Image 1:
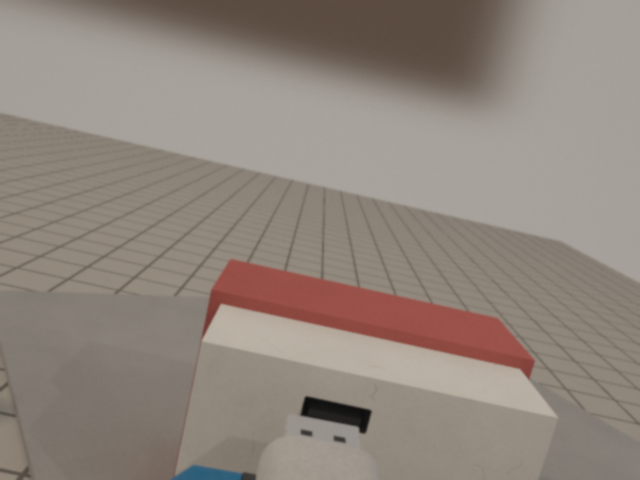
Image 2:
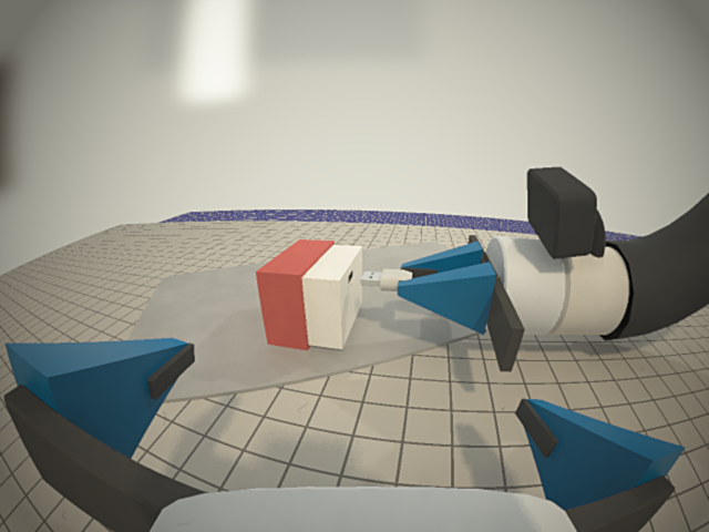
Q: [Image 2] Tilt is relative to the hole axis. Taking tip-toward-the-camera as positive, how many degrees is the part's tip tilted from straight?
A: -1.7 degrees

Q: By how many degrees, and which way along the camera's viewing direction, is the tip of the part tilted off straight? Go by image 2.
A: 1.7° away from the camera

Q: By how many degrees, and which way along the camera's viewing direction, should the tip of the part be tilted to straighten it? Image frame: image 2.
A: 1.7° toward the camera

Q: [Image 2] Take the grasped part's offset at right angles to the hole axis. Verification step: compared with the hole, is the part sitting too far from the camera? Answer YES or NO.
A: NO

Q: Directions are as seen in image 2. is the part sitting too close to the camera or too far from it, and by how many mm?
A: too close to the camera, 3 mm
